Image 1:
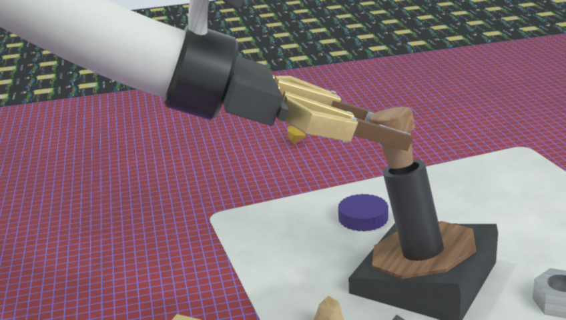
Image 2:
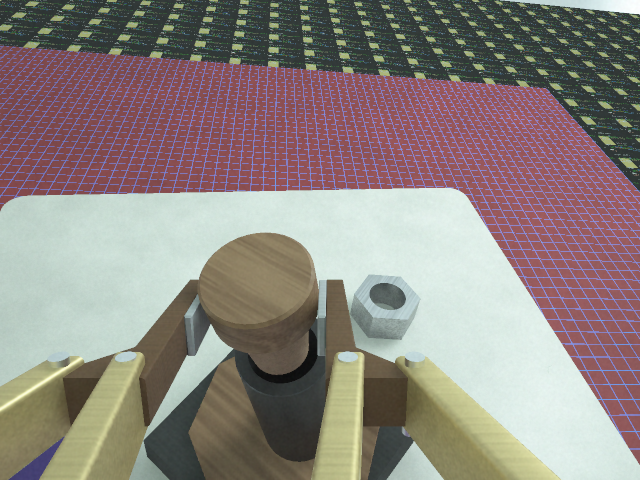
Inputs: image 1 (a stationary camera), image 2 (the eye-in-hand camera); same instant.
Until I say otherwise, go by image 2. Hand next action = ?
Swing the grasped stopper's rear end 3 degrees right and 2 degrees to the near side, pivoting on its tip. Move the grasped stopper 0.8 mm right and 1.3 mm to the far side. Then push it straight in.

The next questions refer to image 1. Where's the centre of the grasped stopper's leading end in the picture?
(401,164)

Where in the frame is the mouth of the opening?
(403,168)

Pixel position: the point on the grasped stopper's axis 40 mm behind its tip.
(391,118)

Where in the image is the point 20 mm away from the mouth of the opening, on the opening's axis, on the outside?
(398,146)

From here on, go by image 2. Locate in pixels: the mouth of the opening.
(283,349)

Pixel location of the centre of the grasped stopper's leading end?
(280,348)

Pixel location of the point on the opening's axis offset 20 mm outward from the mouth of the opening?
(276,322)

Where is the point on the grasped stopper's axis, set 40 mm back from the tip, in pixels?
(258,283)

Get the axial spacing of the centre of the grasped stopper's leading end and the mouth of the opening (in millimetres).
4.0 mm

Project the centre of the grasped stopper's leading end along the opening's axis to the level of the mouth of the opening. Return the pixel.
(281,353)

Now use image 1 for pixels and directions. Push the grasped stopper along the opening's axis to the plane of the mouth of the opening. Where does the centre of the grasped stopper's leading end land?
(402,168)

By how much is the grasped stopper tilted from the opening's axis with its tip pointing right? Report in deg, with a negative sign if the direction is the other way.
-1

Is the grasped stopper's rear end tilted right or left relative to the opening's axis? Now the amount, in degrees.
right, 1 degree
